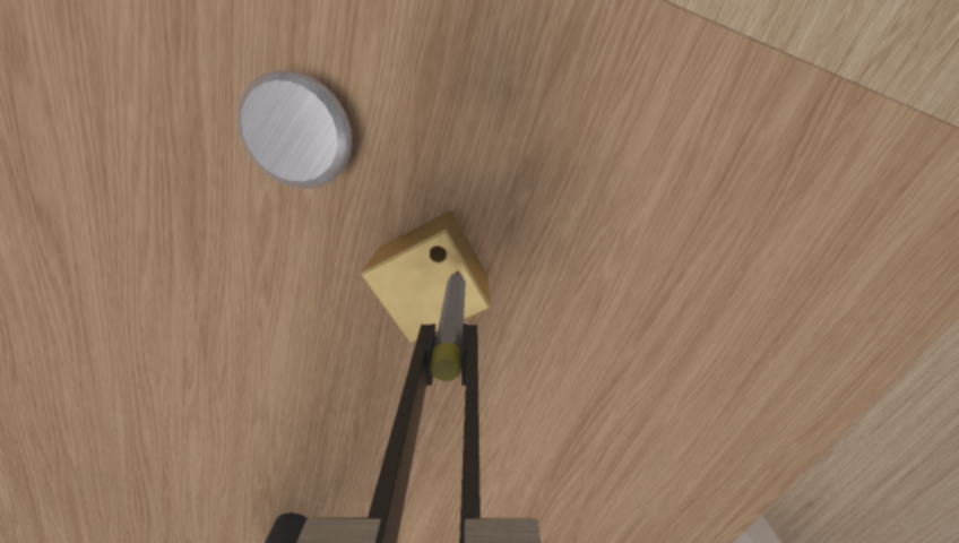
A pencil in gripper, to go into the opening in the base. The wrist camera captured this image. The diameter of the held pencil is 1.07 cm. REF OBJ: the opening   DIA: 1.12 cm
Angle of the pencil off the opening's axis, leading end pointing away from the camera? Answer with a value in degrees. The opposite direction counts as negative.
4

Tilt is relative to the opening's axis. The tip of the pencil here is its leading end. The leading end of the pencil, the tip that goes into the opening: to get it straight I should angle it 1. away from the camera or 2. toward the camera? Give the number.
2

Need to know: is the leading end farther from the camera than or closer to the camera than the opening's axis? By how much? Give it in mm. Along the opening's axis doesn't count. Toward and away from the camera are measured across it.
Farther, 4 mm

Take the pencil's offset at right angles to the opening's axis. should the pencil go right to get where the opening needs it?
no

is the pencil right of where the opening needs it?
yes
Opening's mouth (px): [438, 254]
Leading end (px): [457, 271]
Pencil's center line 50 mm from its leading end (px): [453, 305]
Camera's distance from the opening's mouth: 22.3 cm
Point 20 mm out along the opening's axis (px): [434, 266]
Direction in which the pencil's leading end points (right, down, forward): [-0.02, -0.33, 0.94]
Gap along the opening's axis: 10 mm
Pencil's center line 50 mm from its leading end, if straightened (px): [453, 311]
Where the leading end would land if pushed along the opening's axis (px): [458, 264]
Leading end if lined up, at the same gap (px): [436, 260]
